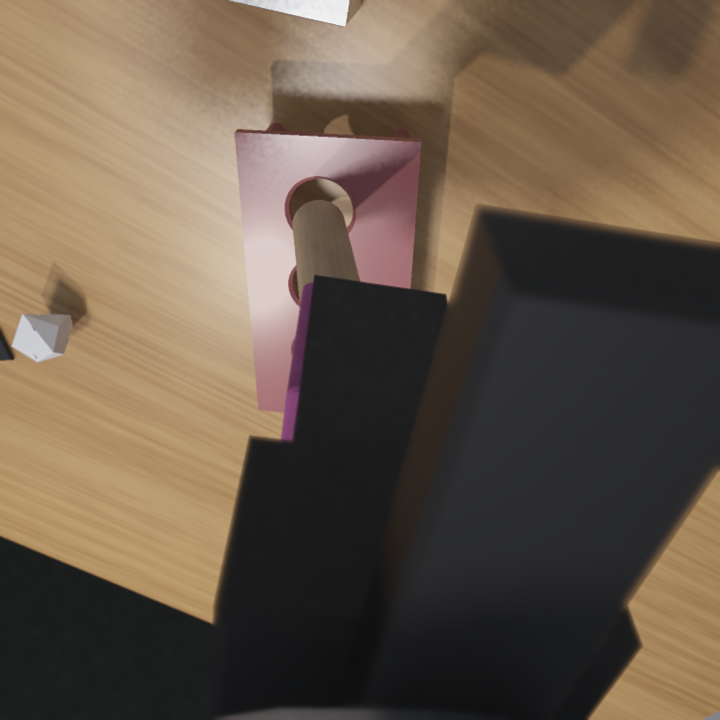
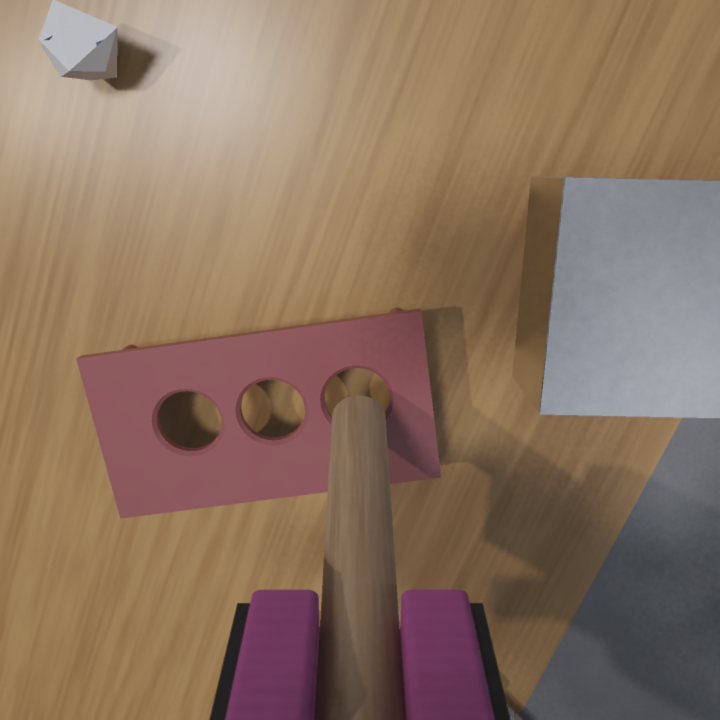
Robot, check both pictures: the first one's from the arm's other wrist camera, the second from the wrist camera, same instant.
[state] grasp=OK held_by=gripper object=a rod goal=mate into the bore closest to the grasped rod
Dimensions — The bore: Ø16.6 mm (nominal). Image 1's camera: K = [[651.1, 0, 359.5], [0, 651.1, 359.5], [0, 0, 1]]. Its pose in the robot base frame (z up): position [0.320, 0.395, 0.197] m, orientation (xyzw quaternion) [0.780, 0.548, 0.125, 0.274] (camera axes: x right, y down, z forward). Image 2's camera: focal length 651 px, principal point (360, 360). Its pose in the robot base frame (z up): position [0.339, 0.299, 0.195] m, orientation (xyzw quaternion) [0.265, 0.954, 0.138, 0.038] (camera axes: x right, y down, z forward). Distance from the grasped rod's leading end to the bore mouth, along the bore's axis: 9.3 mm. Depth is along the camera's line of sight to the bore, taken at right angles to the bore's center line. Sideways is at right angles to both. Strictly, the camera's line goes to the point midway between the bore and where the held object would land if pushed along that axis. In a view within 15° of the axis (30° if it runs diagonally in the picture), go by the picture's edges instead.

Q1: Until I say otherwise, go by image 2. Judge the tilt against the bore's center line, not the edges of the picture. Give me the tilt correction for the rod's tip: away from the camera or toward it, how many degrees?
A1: Away from the camera, 13°
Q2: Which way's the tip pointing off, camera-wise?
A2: Toward the camera.
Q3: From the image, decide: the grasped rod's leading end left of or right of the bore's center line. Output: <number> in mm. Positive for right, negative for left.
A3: 1
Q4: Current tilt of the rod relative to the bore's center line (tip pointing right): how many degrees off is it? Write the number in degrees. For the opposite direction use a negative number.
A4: 0
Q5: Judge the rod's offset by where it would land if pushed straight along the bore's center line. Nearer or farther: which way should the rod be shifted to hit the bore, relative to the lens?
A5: Nearer
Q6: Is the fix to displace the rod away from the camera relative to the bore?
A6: No
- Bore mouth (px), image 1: (320, 211)
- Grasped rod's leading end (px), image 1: (318, 225)
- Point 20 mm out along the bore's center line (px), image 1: (306, 244)
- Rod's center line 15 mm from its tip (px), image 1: (323, 253)
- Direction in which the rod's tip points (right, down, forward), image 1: [-0.12, -0.59, 0.80]
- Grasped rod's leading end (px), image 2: (358, 418)
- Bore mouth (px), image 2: (356, 400)
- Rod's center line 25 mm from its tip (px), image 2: (359, 487)
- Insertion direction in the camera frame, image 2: [0.00, -0.28, 0.96]
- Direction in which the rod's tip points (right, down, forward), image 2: [0.00, -0.50, 0.87]
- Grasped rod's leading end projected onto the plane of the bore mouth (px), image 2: (358, 404)
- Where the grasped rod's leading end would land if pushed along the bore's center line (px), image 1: (324, 210)
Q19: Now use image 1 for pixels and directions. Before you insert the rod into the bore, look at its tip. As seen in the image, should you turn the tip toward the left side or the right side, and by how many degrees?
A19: The right side, 13 degrees
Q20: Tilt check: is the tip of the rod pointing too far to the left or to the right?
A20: left
